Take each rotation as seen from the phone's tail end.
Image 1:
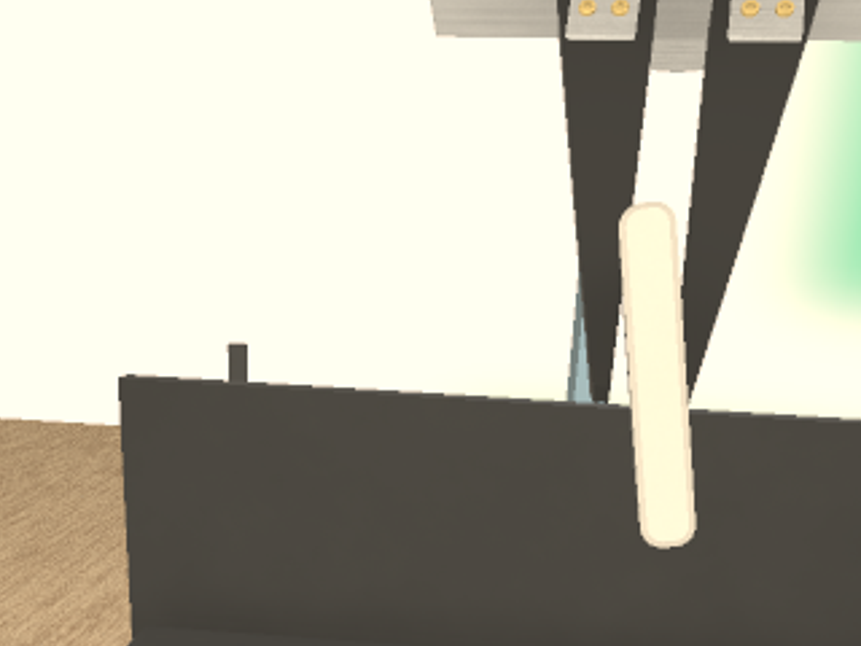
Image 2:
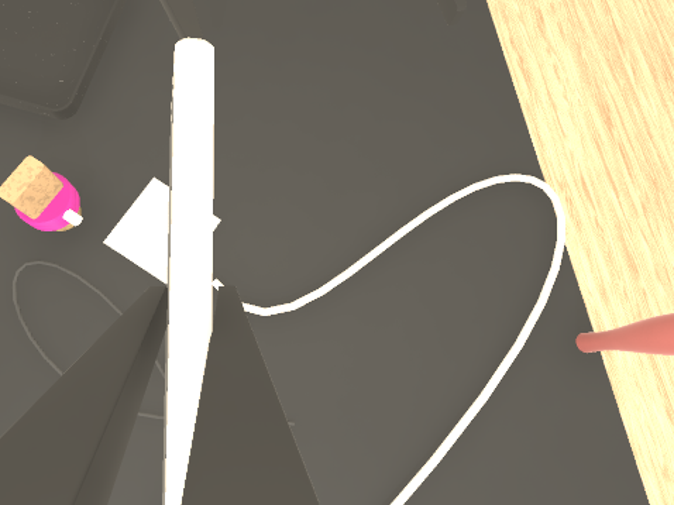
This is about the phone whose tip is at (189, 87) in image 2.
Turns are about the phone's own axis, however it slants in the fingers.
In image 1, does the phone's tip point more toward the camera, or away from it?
toward
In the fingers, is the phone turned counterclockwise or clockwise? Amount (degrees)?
clockwise, 10.7 degrees
